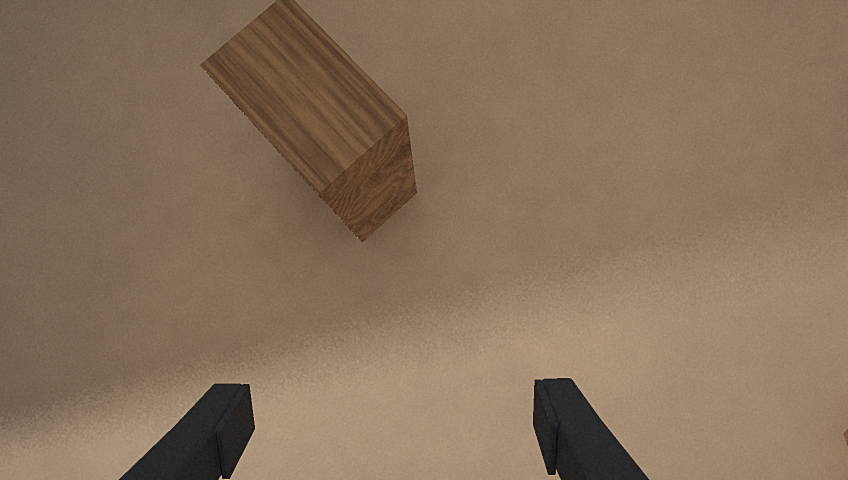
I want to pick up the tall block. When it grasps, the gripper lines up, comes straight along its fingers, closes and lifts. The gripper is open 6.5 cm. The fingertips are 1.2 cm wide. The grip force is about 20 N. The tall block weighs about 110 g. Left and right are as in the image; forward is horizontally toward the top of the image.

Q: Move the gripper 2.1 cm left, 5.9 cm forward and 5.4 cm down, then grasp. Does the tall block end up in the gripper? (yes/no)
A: no

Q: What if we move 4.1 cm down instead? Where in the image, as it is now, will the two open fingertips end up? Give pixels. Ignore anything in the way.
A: (297, 385) and (508, 382)

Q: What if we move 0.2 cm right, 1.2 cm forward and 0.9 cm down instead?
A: (276, 352) and (535, 348)

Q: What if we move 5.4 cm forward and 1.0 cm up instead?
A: (249, 169) and (534, 163)

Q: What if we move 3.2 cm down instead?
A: (289, 389) and (513, 386)

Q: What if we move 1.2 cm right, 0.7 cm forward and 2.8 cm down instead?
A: (328, 365) and (556, 361)

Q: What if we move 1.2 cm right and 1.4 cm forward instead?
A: (307, 342) and (583, 338)
